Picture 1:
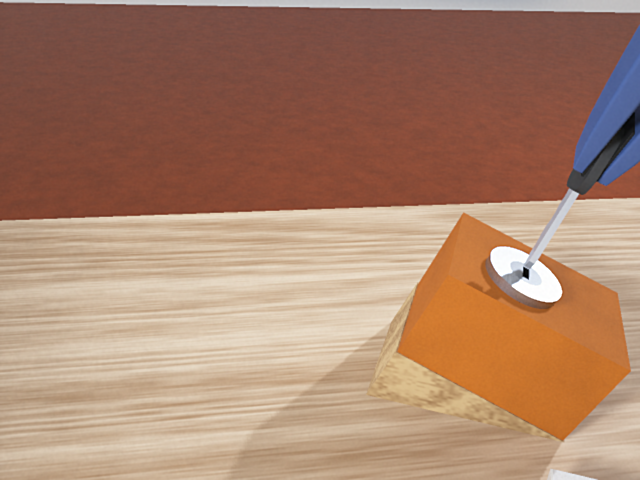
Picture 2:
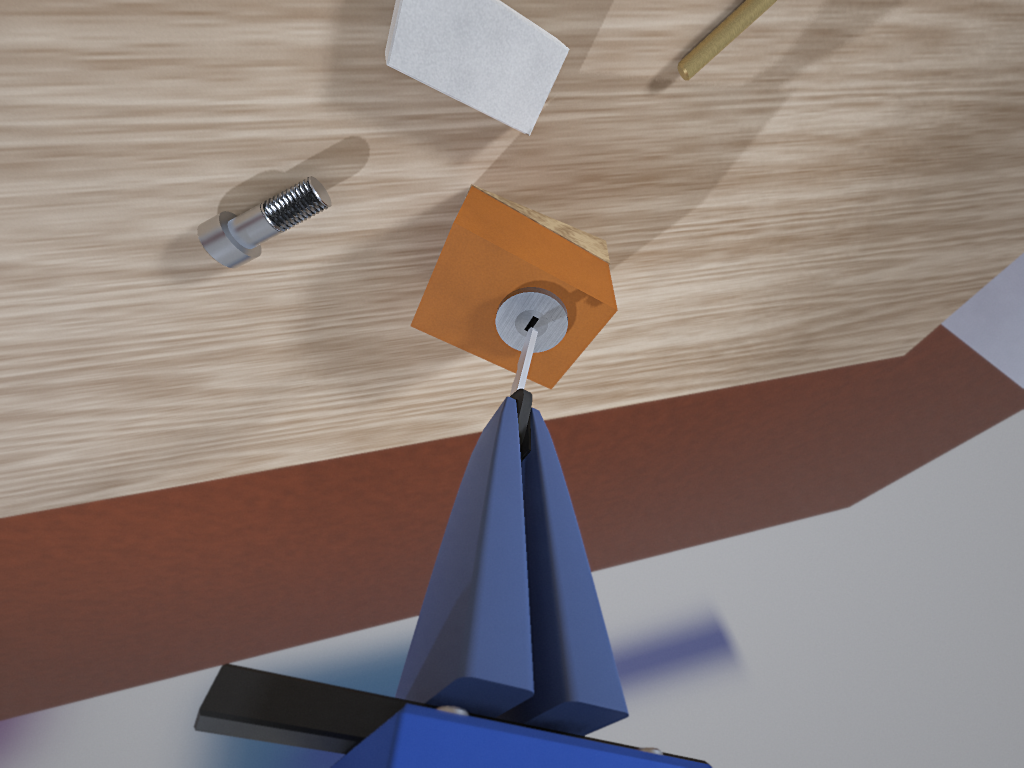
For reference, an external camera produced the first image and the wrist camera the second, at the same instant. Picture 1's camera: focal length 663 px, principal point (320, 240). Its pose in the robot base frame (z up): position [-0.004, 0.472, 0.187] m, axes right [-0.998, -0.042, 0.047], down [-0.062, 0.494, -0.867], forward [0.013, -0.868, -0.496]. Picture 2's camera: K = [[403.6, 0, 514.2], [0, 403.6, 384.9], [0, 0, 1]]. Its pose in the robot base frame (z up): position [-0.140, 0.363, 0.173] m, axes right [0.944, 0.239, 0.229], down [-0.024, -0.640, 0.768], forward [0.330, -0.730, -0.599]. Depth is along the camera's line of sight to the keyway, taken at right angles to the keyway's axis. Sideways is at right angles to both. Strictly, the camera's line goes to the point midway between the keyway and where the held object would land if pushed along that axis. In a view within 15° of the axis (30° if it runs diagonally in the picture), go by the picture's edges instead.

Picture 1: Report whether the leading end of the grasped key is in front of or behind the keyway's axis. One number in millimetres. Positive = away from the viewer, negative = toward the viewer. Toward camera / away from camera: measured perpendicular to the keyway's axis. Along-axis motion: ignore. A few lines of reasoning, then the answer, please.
Picture 1: tip at (526, 266), keyway at (526, 273)
Picture 2: tip at (532, 329), keyway at (531, 324)
Let g be the gap along the axis, d the offset away from picture 1's camera, and s the offset to the right in picture 1
s ≈ -1.2 mm
In picture 1 it looks 2.0 mm out along the axis: 0.9 g + 0.44 d = 2.0
In picture 2 it looks 0.5 mm across the axis (right is positive): -0.65 d - 0.76 s = 0.5
Solving: g = 1.9 mm, d = 0.6 mm
Answer: 0.6
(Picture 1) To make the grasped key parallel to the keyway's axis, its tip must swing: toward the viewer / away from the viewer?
Away
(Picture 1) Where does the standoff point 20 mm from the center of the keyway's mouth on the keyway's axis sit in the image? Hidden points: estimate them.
(556, 232)
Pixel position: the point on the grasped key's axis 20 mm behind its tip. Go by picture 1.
(555, 220)
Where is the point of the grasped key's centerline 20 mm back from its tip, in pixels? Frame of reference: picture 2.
(522, 369)
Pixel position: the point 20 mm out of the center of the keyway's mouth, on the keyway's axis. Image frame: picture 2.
(528, 354)
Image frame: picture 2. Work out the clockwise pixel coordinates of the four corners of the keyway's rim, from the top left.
(533, 315), (539, 318), (529, 332), (524, 329)
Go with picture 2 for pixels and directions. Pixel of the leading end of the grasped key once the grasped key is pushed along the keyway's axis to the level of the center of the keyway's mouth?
(532, 326)
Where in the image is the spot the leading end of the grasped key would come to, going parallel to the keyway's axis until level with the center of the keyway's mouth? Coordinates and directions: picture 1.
(523, 270)
